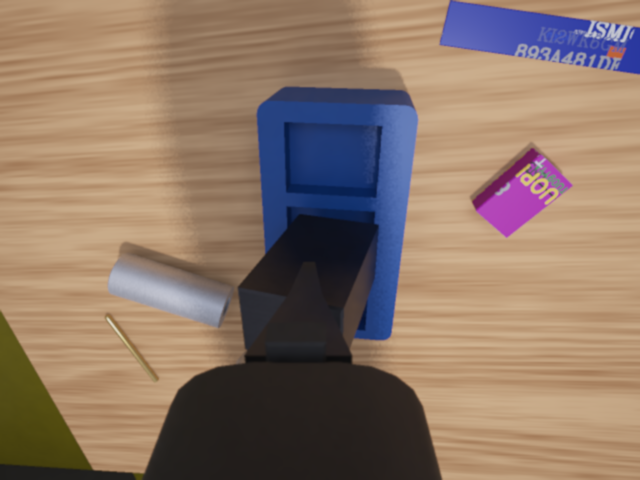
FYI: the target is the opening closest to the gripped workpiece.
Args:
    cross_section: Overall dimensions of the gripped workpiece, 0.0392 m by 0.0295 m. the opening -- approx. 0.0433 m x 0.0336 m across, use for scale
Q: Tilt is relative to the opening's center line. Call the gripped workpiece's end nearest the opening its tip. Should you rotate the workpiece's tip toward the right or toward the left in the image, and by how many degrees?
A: Toward the left, 10°
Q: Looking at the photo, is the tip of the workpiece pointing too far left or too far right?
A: It's pointing too far right.
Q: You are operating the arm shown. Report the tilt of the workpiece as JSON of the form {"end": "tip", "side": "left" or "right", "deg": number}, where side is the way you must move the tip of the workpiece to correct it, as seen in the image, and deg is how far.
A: {"end": "tip", "side": "left", "deg": 10}
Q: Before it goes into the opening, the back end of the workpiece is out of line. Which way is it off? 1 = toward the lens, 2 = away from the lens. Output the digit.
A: 2
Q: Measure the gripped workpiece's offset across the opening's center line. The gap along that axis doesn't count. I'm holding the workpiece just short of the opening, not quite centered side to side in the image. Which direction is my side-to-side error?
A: Rightward.
